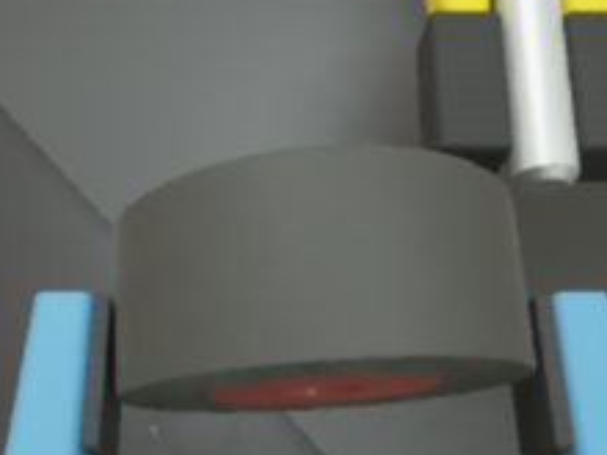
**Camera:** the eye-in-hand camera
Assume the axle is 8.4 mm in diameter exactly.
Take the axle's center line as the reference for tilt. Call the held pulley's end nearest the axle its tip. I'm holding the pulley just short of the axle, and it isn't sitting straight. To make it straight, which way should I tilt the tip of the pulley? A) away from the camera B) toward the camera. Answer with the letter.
A
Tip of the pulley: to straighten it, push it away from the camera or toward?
Away
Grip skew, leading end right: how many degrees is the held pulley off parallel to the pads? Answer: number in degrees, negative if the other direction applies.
-3.3
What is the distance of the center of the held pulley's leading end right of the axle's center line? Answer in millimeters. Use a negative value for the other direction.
-29.4
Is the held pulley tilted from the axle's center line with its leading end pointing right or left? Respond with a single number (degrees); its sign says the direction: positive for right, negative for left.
-2.8
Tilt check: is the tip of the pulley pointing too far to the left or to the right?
left
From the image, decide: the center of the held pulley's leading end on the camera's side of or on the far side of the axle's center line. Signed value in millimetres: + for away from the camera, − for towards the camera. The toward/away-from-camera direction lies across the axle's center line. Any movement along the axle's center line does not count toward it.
-9.1
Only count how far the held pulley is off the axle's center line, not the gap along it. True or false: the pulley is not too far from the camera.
True
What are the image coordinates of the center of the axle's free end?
[546, 187]
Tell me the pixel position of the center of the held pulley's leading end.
[309, 226]
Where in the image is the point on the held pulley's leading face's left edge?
[130, 249]
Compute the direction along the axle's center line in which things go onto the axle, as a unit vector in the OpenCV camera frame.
[0.00, -0.97, 0.26]
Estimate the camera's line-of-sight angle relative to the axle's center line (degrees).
67.6
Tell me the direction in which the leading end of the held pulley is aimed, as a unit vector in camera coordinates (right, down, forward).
[-0.06, -0.97, 0.22]
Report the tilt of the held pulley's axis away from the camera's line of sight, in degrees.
71.2
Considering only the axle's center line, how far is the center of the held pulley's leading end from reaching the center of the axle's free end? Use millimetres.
6.1 mm
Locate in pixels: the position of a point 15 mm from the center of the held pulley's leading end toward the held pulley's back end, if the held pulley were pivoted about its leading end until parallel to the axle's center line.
[312, 343]
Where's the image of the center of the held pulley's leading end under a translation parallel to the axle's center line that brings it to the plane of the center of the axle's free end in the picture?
[309, 180]
